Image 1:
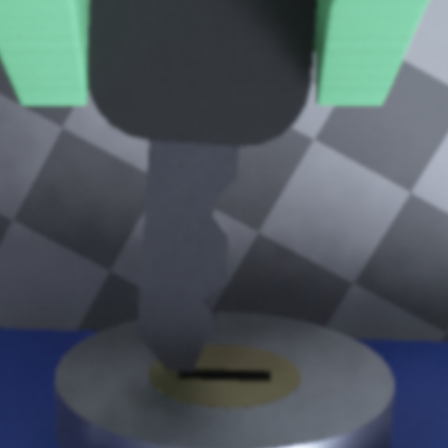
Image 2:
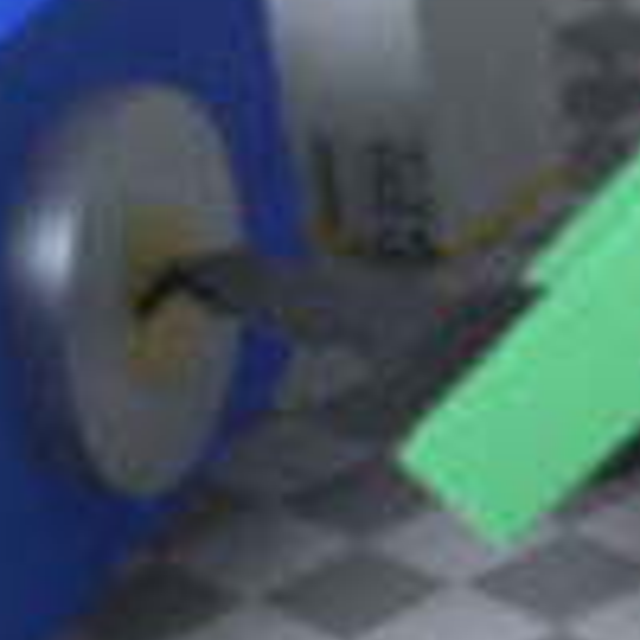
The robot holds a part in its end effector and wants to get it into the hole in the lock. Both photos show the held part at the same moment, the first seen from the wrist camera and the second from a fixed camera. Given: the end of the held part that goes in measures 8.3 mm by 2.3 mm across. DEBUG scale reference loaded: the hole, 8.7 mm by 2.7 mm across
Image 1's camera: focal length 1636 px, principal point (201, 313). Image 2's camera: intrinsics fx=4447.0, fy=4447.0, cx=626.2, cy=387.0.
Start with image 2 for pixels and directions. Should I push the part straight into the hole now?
No. Swing the part's rear end 12° up in the image and 3° closer to the camera, pivoting on its tip. Roll it 2° clockwise, as seen from its rear end. Move the part 1.6 mm down in the image and 3.9 mm closer to the camera. Then push it straight in.
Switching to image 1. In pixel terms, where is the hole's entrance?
(224, 375)
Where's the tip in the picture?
(179, 368)
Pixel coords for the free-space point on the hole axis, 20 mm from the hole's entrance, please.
(229, 169)
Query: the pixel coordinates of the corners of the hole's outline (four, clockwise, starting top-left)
(178, 368), (271, 370), (271, 382), (177, 379)
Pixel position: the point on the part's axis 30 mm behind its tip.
(200, 43)
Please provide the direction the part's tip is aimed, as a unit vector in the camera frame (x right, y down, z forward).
[-0.06, 0.98, 0.17]
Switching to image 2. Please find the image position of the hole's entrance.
(157, 292)
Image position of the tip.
(185, 273)
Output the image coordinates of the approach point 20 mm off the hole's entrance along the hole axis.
(397, 305)
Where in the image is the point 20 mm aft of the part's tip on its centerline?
(419, 341)
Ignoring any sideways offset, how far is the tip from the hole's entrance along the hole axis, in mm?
0.5 mm
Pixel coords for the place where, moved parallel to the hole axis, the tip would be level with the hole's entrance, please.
(179, 273)
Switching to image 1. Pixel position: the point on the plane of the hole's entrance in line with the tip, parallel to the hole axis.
(179, 372)
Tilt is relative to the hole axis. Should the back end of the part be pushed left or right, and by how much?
Left, 3°
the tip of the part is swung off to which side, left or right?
left
